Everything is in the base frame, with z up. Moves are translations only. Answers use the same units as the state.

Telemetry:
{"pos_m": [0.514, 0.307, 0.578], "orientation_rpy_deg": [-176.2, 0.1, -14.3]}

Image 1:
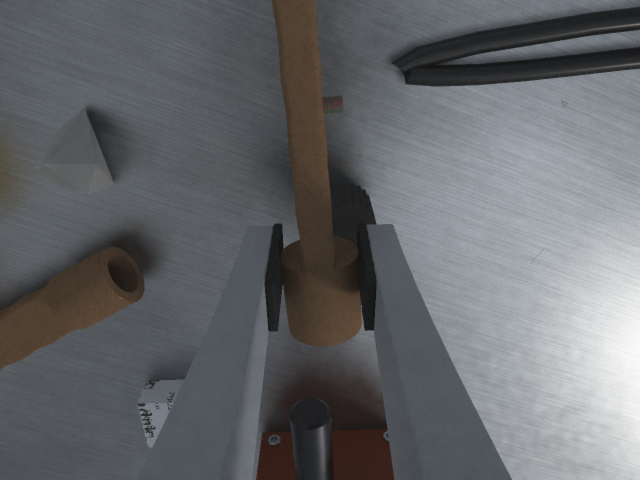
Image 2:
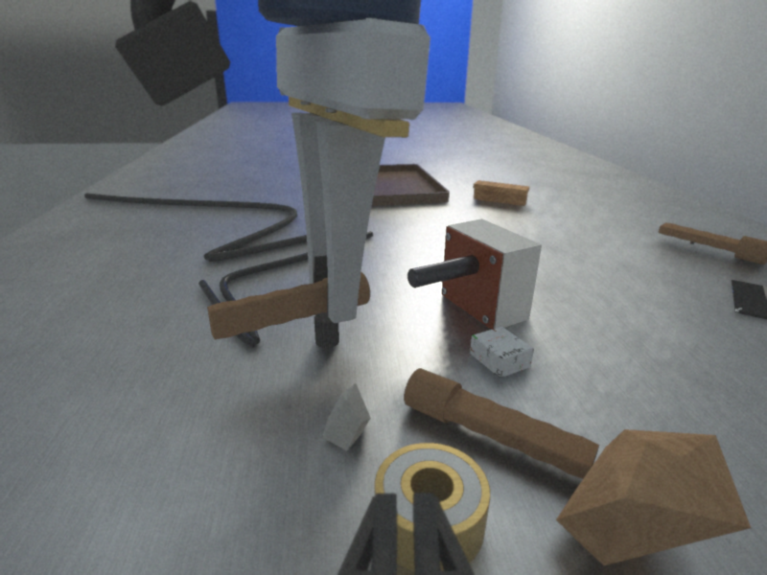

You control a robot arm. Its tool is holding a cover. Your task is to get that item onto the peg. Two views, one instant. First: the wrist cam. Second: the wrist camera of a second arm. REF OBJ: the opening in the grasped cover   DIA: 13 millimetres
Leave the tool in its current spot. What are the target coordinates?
[0.514, 0.307, 0.578]
